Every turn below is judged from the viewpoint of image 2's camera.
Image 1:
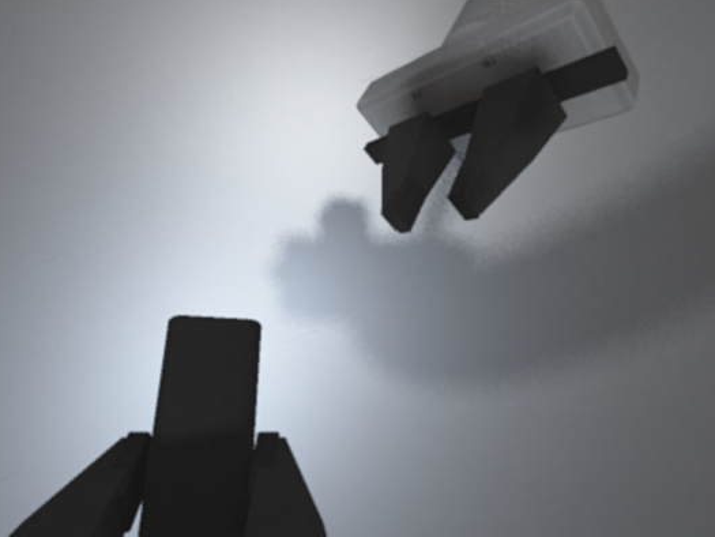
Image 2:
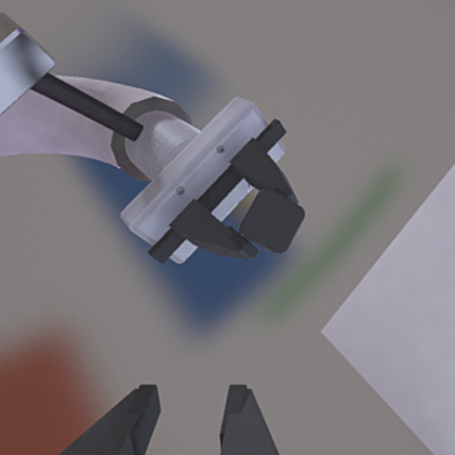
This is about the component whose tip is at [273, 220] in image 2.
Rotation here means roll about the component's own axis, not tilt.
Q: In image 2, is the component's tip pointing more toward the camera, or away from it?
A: Toward
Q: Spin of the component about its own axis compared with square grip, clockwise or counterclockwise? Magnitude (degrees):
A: 13° counterclockwise
